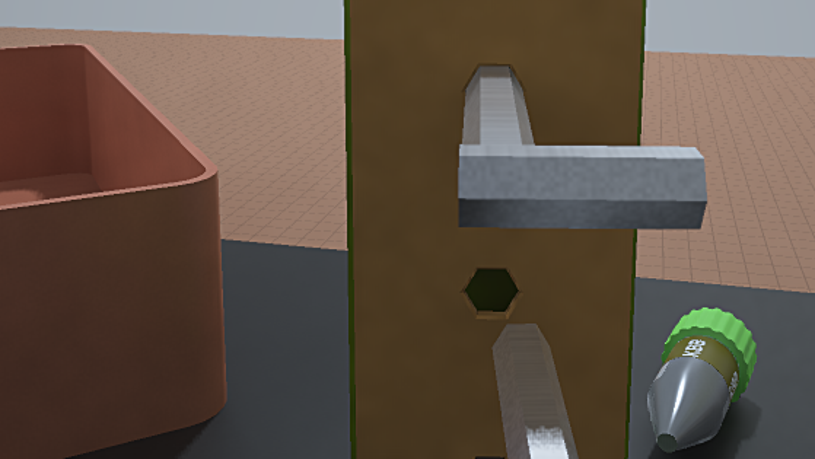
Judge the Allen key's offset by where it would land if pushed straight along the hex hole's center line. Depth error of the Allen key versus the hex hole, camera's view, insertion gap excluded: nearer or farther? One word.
farther
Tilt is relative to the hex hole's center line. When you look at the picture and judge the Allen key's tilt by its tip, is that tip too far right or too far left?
The tip is too far left.
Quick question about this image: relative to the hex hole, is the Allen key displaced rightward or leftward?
It's displaced rightward.
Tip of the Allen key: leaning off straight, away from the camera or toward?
Toward
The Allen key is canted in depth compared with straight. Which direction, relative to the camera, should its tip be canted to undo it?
Away from the camera
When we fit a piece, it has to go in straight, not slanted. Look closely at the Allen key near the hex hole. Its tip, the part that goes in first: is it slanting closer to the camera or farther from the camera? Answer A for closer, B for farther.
A
